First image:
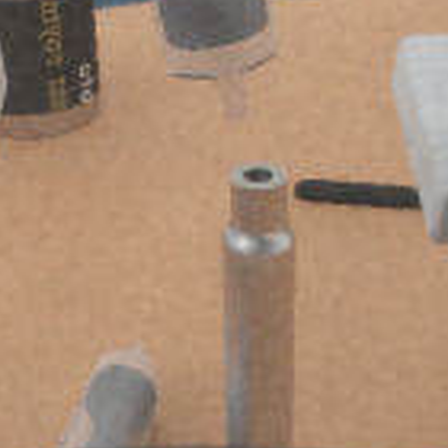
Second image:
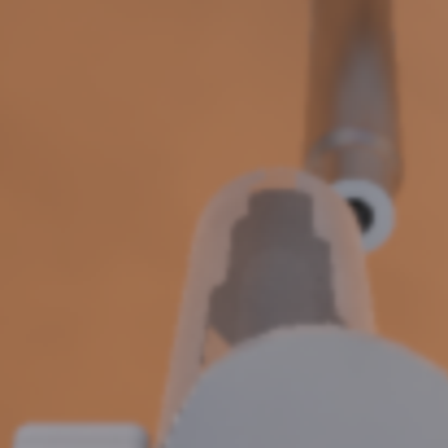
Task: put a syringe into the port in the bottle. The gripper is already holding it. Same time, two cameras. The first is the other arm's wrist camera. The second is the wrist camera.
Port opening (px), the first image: (258, 175)
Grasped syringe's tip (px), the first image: (237, 116)
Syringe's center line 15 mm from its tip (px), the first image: (218, 33)
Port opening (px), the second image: (352, 217)
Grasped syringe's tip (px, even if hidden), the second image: (277, 221)
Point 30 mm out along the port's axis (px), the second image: (353, 342)
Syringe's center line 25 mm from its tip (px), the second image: (276, 294)
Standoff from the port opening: 17.1 mm
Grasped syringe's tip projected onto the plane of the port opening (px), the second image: (283, 158)
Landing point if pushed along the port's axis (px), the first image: (238, 207)
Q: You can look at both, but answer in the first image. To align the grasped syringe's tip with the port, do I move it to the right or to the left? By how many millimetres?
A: 3.6 mm right
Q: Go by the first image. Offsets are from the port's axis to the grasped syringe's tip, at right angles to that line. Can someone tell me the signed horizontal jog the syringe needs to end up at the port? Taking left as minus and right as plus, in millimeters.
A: +3.6 mm
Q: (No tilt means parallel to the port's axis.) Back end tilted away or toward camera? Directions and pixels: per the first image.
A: toward
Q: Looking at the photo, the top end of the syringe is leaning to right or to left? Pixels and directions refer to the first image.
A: left
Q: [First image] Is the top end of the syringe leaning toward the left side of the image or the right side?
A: Left side
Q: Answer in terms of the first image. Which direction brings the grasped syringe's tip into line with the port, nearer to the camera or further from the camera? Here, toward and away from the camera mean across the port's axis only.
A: Further
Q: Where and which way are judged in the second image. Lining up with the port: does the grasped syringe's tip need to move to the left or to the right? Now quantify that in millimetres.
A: 9.2 mm right
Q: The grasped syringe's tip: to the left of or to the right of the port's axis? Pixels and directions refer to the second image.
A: Left
